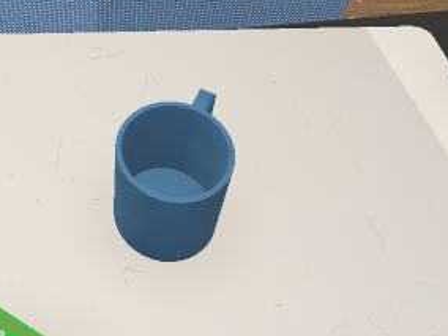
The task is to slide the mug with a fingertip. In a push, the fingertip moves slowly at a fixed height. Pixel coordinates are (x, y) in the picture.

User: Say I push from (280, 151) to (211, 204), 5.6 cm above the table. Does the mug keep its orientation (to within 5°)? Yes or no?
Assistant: No
